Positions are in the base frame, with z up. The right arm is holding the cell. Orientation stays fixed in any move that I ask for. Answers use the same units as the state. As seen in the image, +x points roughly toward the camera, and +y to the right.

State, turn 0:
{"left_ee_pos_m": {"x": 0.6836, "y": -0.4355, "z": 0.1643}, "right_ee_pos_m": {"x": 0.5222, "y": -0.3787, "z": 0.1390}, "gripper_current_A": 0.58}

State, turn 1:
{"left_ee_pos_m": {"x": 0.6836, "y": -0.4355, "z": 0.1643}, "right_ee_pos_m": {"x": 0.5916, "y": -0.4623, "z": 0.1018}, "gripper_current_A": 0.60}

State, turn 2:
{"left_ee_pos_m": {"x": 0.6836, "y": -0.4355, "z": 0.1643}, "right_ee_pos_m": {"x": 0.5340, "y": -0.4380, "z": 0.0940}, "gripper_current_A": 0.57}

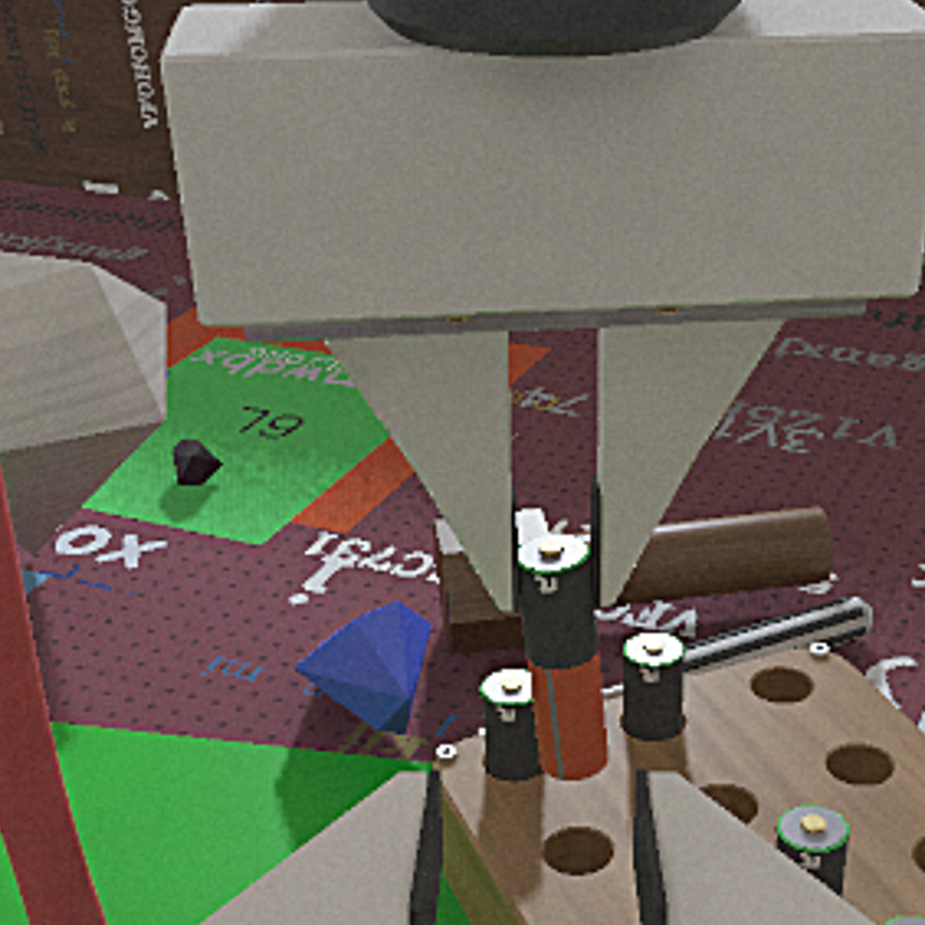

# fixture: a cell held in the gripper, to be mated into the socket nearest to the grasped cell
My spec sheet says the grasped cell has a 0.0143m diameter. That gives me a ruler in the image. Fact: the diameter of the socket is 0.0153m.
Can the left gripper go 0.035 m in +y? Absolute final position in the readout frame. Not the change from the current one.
{"x": 0.6836, "y": -0.4005, "z": 0.1643}

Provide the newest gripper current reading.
0.57 A
